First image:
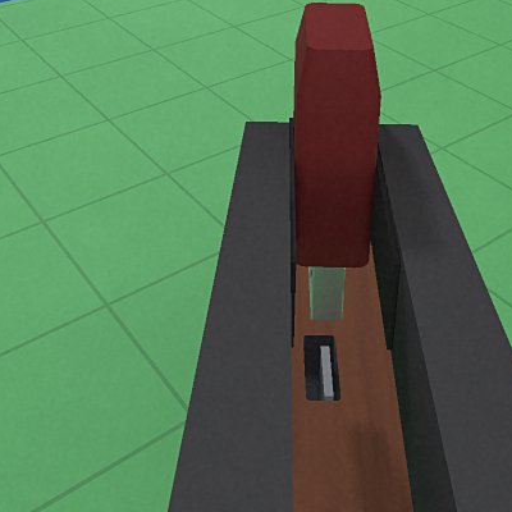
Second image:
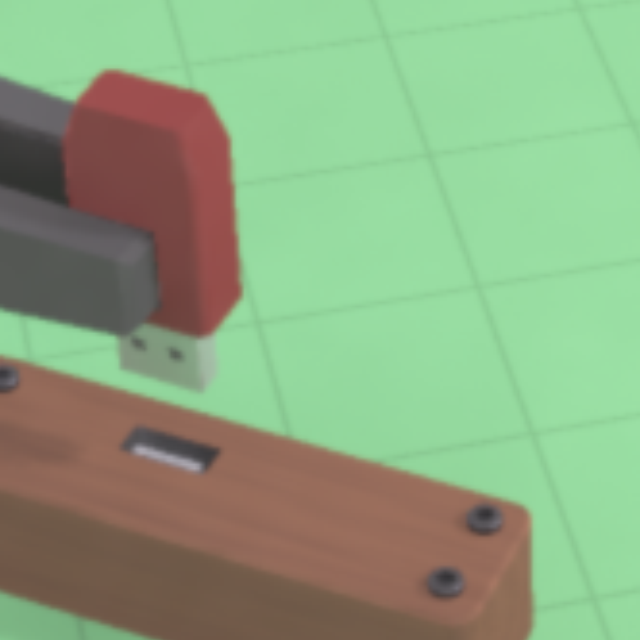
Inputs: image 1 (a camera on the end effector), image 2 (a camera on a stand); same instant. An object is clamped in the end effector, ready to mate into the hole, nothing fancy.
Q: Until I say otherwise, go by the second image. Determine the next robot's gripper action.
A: Shift the object 0.8 mm to the left and 0.6 mm away from the viewer. Then push it straight in.
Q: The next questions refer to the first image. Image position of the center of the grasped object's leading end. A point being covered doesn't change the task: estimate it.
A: (324, 291)
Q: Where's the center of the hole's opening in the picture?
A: (321, 366)
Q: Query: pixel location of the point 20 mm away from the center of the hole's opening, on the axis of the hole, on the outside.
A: (326, 262)
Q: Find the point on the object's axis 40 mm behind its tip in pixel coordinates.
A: (336, 48)
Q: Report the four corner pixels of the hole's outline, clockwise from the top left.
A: (302, 335), (335, 335), (341, 400), (306, 400)
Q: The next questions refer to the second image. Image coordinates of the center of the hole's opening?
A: (170, 449)
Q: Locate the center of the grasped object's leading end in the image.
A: (169, 372)
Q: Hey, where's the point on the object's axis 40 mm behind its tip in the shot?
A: (144, 121)
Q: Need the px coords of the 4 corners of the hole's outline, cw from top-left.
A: (136, 424), (223, 449), (204, 474), (117, 449)
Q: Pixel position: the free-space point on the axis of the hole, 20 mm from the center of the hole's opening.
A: (158, 332)
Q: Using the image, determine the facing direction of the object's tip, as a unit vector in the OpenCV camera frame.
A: [-0.02, 0.80, 0.61]
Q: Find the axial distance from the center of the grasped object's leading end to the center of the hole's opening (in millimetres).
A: 13.8 mm
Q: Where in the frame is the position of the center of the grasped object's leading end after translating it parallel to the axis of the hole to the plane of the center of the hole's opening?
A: (176, 451)
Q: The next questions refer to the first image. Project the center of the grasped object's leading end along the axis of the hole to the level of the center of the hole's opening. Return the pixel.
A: (321, 361)
